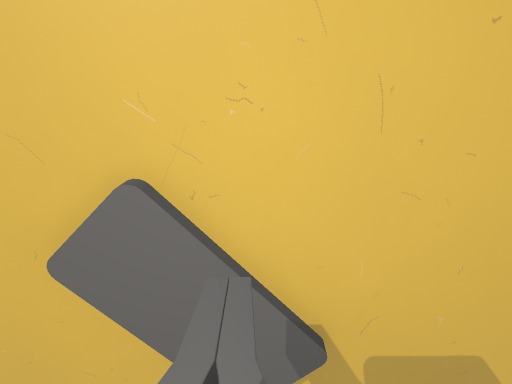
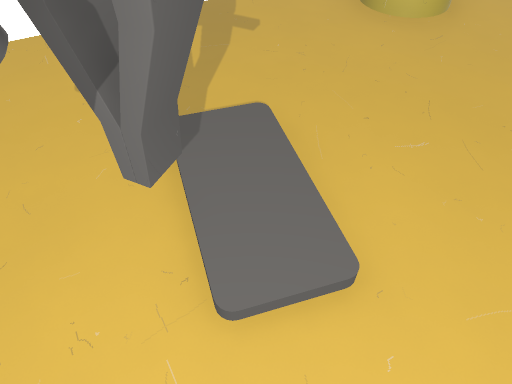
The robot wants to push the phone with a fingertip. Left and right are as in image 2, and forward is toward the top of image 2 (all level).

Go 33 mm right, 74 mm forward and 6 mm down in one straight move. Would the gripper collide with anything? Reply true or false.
false
